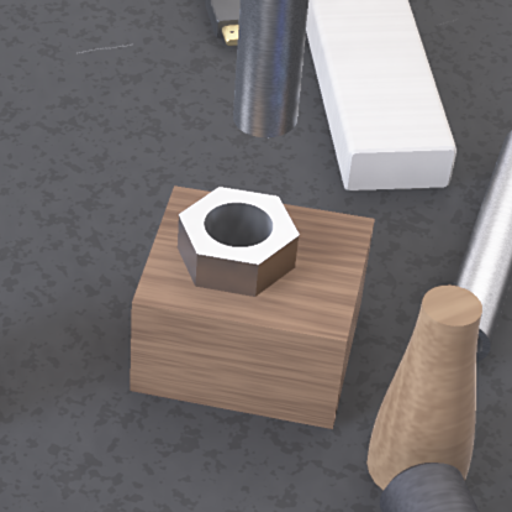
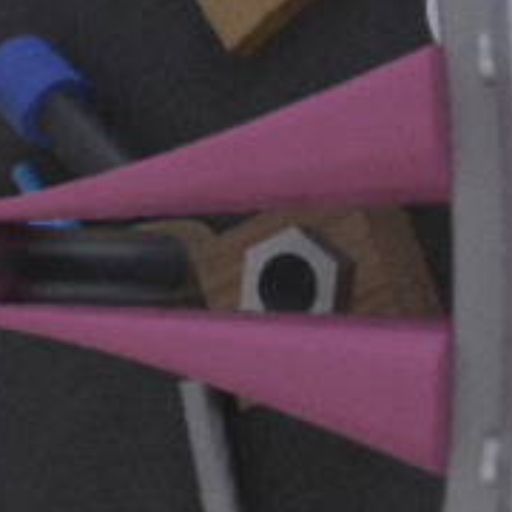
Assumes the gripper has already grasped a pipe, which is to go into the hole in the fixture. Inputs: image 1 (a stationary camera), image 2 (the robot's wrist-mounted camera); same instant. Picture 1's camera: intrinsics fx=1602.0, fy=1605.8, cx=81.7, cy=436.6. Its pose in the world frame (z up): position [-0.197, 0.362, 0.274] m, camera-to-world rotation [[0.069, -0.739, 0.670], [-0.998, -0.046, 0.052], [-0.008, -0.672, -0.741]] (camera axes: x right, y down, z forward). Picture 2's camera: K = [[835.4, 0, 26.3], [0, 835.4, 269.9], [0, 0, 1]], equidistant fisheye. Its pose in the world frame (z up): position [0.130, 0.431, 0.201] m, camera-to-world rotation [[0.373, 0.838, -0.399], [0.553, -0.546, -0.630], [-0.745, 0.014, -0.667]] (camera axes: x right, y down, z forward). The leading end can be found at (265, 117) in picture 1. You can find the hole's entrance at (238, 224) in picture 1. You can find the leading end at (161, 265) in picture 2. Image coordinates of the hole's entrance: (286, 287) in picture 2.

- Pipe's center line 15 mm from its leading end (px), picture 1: (270, 56)
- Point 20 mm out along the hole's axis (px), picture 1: (244, 153)
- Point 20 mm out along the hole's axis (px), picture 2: (237, 290)
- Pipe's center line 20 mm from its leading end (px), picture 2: (91, 264)
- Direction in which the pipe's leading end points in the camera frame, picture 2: [0.74, 0.00, 0.67]
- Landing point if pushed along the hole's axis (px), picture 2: (259, 263)
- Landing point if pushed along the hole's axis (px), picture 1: (252, 250)
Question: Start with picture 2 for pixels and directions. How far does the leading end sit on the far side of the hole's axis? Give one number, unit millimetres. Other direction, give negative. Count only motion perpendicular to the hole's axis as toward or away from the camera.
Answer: 7.1
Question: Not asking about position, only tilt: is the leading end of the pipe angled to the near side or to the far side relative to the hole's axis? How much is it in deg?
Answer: 0 deg
